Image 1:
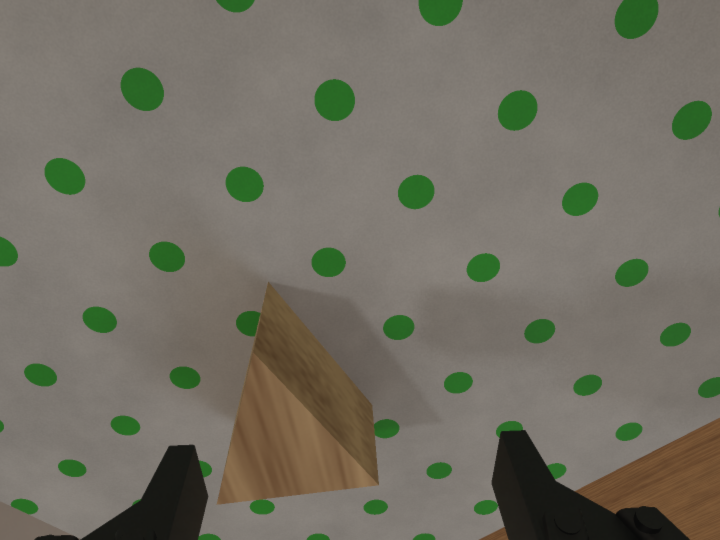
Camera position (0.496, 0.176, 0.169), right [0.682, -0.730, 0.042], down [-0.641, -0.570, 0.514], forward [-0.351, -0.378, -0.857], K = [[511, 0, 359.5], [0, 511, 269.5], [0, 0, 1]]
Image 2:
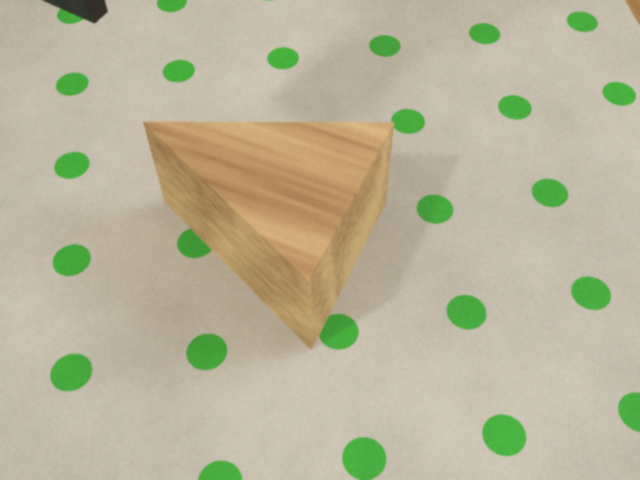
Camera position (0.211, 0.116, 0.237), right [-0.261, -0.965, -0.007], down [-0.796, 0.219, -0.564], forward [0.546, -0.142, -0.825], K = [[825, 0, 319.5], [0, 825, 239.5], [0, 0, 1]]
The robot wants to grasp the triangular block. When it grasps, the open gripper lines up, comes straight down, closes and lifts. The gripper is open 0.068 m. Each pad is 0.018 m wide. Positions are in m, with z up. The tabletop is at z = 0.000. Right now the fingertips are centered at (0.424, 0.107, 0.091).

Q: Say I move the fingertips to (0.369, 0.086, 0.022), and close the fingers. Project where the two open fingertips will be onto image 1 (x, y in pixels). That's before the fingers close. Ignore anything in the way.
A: (206, 416) and (377, 409)

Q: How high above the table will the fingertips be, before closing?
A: 0.022 m

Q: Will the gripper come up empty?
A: No

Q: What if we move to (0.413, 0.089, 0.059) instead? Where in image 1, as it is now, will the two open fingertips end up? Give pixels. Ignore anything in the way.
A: (256, 425) and (477, 415)

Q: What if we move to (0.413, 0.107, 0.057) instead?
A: (207, 391) and (437, 381)
